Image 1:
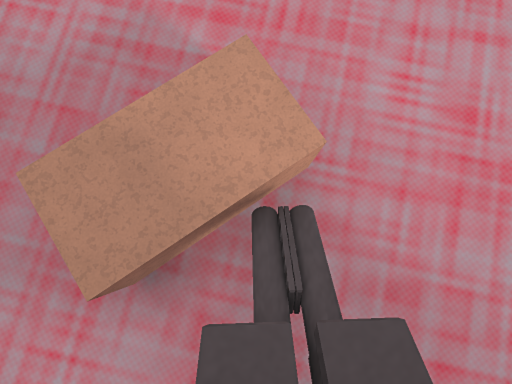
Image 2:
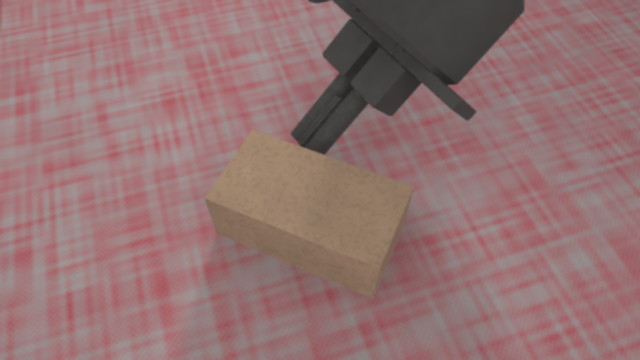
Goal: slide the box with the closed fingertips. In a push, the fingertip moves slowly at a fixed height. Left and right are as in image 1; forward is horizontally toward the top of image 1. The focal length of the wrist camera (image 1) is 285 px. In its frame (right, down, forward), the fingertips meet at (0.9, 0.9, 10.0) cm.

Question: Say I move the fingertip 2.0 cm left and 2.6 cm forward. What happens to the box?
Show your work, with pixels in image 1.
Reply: The push goes from (282, 217) to (225, 145).
In image 1, it goes mostly up.
The center of mass is at (185, 169).
The push's line passes right of the center of mass.
Pushing up, right of the center of mass, turns it counterclockwise.
Answer: It slides, and turns counterclockwise by about 25° (seen from above).

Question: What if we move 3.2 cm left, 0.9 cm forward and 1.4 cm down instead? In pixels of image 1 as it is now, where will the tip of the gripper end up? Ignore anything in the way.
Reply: (198, 198)

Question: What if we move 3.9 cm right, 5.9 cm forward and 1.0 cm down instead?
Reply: (371, 79)

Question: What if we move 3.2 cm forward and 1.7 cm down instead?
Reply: (277, 144)
